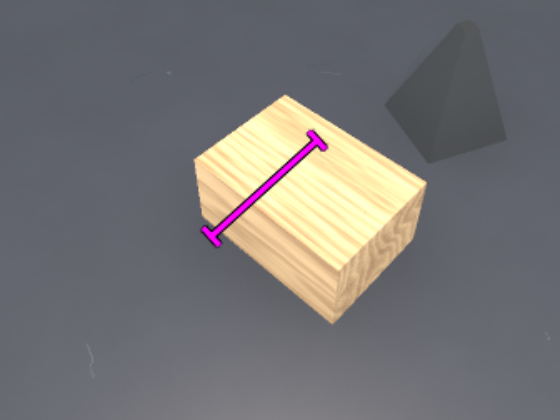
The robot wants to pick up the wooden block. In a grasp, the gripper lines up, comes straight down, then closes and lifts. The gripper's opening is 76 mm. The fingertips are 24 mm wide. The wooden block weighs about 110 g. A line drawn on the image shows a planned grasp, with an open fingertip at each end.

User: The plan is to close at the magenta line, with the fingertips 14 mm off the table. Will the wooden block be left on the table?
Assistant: No.
